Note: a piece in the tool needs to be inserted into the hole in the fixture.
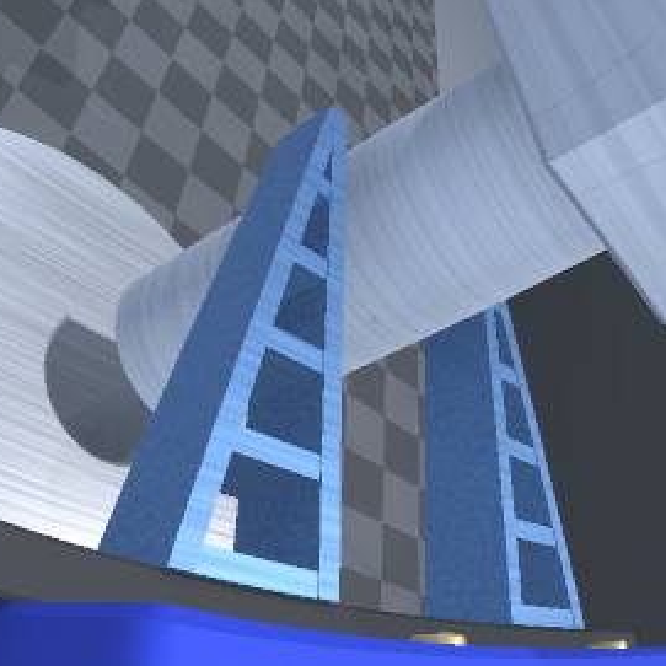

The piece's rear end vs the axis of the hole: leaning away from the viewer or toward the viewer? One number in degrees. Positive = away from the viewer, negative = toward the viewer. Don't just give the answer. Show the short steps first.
Tip at (176, 354)
50 mm back along its center line: (397, 238)
If it were straight, that would be at (387, 248)
The difference has a component of 14.3 px away from the viewer
At about 3.01 px/mm, that's 14.3 / 3.01 = 4.8 mm
Its rear end leans asin(4.8 / 50) = 6° that way, so its tip points toward the viewer
Final answer: 6

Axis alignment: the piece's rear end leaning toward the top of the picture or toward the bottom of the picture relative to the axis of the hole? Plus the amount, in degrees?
up, 1°

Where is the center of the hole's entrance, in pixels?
(116, 384)

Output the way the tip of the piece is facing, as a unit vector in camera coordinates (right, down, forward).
[-0.82, 0.47, 0.34]

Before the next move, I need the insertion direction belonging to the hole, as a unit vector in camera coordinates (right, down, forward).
[-0.79, 0.45, 0.42]

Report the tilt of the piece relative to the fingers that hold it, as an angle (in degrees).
98°

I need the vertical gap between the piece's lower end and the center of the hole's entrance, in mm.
20.1 mm

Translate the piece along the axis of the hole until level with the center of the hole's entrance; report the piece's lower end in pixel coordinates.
(116, 383)

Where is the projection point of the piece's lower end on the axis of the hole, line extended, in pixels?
(176, 354)
